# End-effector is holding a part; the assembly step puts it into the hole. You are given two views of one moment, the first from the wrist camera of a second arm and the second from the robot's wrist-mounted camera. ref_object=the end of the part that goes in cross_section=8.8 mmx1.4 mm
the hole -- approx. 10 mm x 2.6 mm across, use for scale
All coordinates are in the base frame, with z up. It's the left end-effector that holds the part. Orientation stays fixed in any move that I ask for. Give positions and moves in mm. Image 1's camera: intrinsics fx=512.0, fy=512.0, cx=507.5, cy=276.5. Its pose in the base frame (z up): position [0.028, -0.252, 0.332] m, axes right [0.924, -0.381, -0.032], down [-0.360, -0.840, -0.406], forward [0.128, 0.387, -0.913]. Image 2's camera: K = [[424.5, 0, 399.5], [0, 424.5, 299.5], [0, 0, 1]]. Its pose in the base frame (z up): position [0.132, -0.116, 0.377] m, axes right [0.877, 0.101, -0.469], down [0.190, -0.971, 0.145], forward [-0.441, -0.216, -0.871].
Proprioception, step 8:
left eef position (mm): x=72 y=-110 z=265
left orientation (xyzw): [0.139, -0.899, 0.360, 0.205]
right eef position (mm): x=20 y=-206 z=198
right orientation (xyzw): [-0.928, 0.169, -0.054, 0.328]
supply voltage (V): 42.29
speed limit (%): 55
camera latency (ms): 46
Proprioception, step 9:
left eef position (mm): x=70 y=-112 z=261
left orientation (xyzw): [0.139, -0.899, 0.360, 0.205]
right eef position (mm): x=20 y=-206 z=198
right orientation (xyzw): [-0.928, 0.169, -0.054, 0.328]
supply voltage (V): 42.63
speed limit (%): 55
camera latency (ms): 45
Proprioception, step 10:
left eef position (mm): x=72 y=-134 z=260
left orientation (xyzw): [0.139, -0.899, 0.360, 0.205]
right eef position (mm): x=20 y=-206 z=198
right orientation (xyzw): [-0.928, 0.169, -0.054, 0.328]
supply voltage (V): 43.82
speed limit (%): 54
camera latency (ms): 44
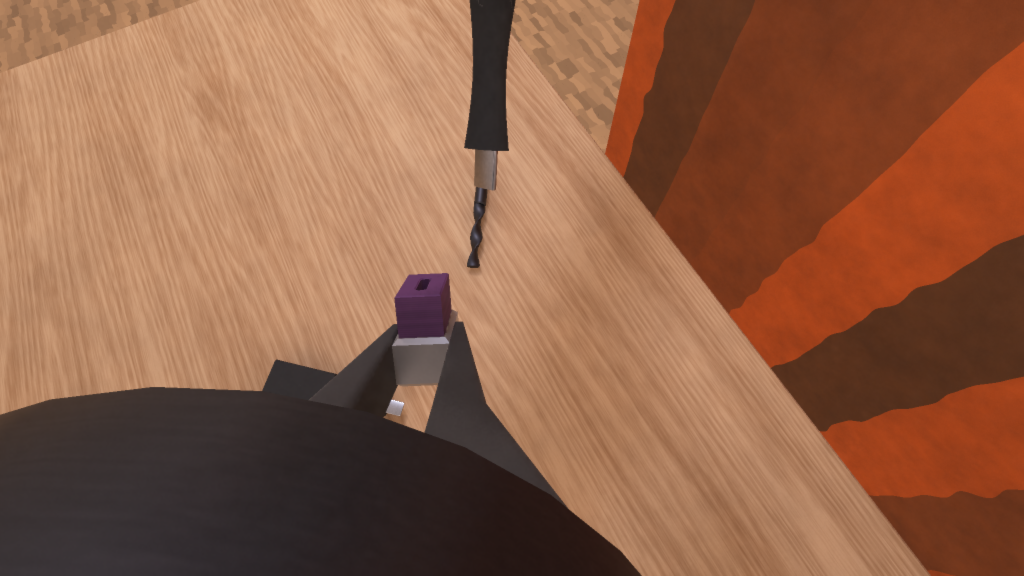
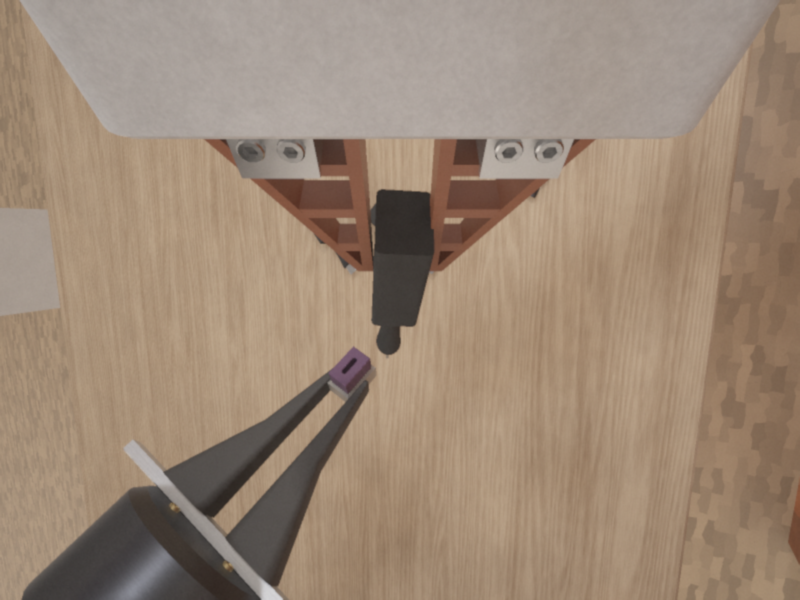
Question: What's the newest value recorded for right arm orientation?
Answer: [-0.928, 0.169, -0.054, 0.328]
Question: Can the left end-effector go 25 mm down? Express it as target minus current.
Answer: x=0 y=0 z=-25
